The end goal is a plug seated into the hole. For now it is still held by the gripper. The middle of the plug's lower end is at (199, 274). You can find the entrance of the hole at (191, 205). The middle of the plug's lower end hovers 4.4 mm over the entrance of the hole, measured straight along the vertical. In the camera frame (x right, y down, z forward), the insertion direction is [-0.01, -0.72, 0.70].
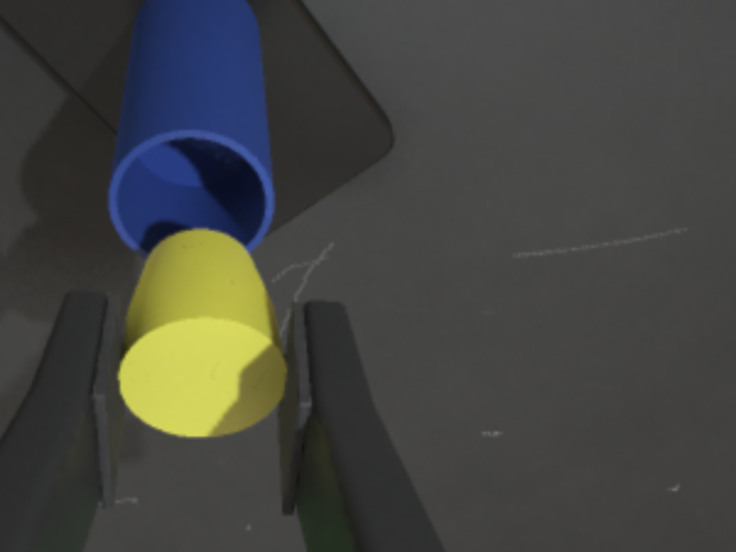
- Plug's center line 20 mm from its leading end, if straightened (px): (198, 357)
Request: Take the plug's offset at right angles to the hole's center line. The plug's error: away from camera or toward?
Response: Away from the camera.
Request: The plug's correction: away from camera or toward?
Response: Toward the camera.
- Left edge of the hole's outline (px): (116, 203)
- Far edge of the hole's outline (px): (190, 266)
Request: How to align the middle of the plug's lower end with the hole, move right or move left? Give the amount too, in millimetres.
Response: Left, 1.5 mm
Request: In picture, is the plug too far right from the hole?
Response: Yes
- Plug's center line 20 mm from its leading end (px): (202, 358)
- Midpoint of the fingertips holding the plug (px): (203, 356)
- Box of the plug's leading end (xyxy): [145, 229, 253, 315]
